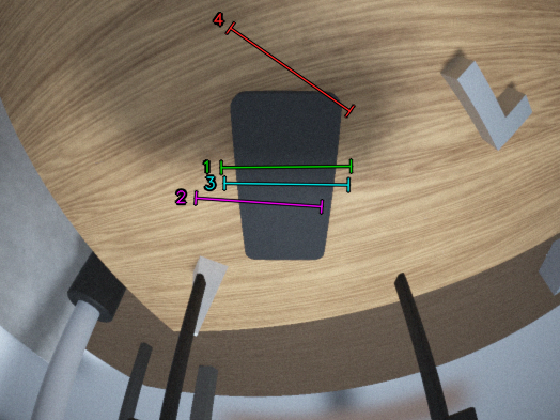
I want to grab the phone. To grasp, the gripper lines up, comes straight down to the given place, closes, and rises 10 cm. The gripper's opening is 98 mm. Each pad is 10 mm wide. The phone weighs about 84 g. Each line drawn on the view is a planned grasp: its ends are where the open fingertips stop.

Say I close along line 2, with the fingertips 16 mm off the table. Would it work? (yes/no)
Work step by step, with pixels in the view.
Open fingertips: (195, 198) and (321, 206)
Way in: clear.
Between the pads: nothing. They close 7 mm short of it.
Answer: no
